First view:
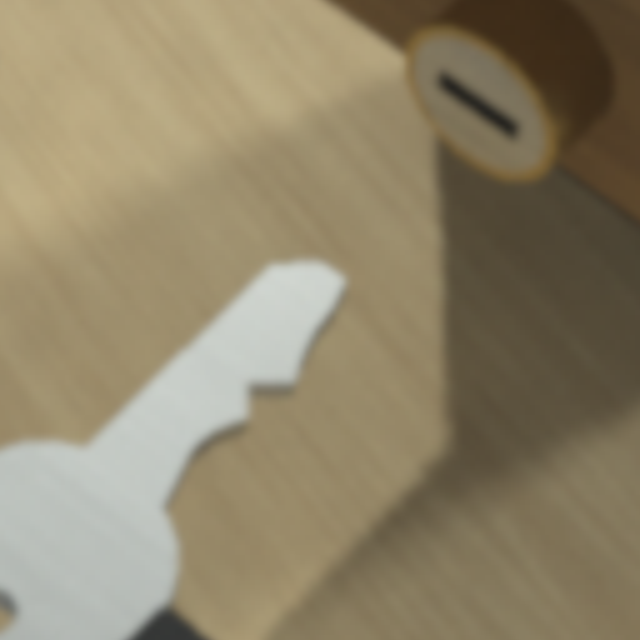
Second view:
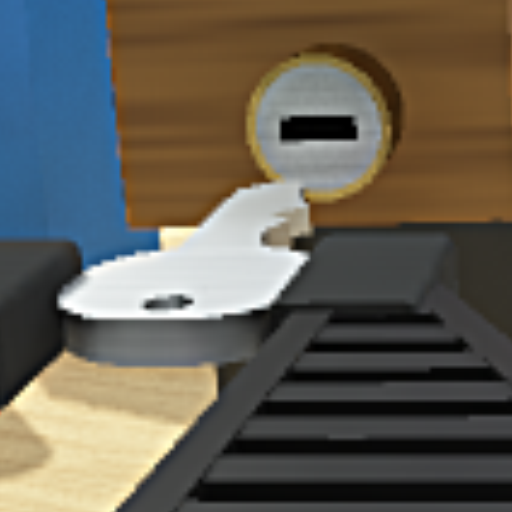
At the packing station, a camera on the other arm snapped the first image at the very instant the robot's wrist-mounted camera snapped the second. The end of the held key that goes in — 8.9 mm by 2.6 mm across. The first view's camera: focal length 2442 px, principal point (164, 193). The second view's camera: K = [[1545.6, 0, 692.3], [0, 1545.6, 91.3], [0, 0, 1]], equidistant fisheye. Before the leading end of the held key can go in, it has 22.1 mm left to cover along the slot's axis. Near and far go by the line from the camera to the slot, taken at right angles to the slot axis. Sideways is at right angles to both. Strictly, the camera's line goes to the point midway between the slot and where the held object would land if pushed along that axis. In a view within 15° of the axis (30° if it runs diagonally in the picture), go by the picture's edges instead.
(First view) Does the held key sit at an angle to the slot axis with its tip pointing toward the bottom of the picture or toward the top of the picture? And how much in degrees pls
Up, 1 degree
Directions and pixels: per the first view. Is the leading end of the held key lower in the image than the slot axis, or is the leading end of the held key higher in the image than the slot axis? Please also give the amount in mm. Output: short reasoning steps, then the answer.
Tip at (332, 279), slot at (478, 105)
Gap along the axis ≈ 22.1 mm
Pushed straight in, it lands at (490, 131)
Its miss has a component of 27.3 px toward the bottom of the picture
Scale that way ≈ 11.07 px/mm
Offset = 27.3 / 11.07 = 2.5 mm
Answer: Lower, 2.5 mm
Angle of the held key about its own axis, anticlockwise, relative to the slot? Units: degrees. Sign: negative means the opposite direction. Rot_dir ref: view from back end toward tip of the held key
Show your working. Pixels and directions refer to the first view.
Across its tip, its midline runs from (320, 271) to (344, 288)
Matched to the slot, that would run from (320, 271) to (344, 288)
So it's rolled about 0°
Answer: 0
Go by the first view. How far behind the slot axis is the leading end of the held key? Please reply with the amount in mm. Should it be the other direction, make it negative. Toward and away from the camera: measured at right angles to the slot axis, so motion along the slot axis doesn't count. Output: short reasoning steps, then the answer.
The first view: tip at (332, 279), slot at (478, 105)
The second view: tip at (288, 194), slot at (317, 128)
Let g be the gap along the axis, d the offset away from the first view's camera, and s the offset downward in the first view
s ≈ 2.5 mm
In the first view it looks 19.5 mm out along the axis: 0.84 g + 0.54 d = 19.5
In the second view it looks 6.7 mm out along the axis: 0.3 g + 0.82 d - 0.49 s = 6.7
Solving: g = 22.2 mm, d = 1.5 mm
Answer: +1.5
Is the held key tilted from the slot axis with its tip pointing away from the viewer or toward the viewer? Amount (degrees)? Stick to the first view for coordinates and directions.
Away, 1 degree
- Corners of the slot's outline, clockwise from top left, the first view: (440, 67), (520, 123), (516, 142), (437, 87)
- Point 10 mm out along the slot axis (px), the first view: (408, 170)
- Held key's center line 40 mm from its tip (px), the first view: (20, 593)
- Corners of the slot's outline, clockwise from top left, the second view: (278, 117), (355, 114), (357, 139), (280, 141)
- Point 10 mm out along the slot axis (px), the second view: (297, 146)
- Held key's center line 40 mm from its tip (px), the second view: (181, 313)
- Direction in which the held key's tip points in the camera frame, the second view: [-0.04, -0.17, 0.99]
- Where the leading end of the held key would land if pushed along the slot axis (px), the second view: (334, 148)
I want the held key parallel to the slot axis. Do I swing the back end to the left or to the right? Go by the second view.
Left
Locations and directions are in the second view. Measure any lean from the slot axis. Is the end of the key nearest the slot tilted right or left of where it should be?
left
